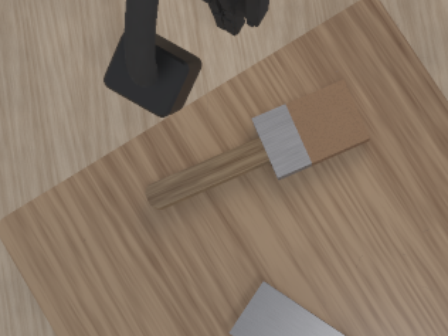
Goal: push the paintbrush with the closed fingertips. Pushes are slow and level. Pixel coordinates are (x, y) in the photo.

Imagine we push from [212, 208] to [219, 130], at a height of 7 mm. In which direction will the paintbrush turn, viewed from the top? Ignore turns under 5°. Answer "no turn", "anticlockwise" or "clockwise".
clockwise
